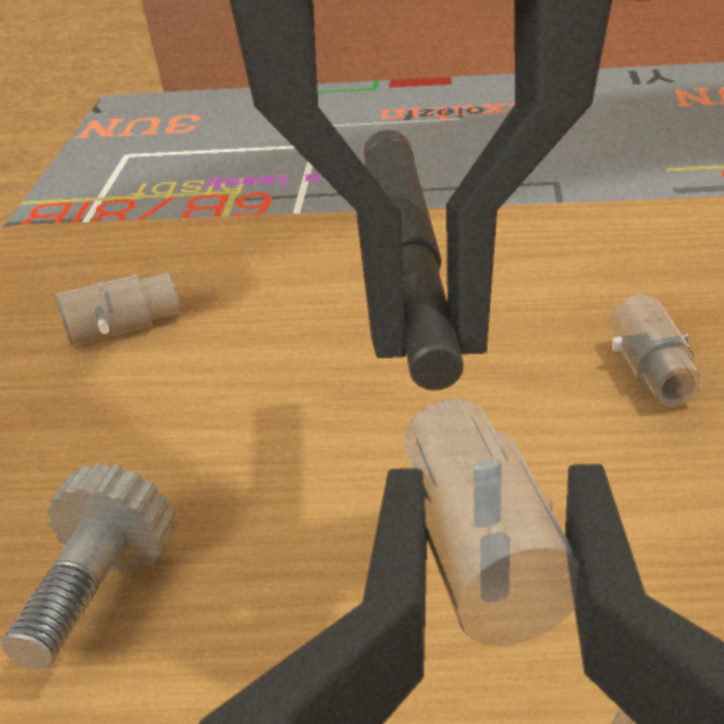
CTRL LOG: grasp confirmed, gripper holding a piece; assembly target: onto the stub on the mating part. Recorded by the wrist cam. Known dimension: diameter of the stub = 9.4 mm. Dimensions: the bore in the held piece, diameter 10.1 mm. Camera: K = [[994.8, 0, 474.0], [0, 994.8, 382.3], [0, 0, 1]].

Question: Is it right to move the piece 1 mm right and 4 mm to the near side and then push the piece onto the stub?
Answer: Not yet. Tilt the piece's back end 8° left, pivoting on its leading end. Then make that move, and guide it straight on.
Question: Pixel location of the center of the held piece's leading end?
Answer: (446, 433)
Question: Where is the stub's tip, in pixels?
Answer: (437, 369)
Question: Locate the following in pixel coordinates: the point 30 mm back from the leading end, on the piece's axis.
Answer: (506, 563)
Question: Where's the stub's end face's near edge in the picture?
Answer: (432, 350)
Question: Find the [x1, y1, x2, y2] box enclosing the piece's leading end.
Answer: [404, 397, 487, 467]
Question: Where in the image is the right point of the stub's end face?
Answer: (460, 364)
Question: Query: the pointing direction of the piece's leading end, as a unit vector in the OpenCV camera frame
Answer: [-0.30, -0.55, 0.78]
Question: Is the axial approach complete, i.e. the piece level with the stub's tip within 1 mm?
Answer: no
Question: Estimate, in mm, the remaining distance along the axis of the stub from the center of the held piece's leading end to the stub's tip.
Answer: 12 mm
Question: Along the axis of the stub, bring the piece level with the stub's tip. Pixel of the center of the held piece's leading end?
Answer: (436, 389)
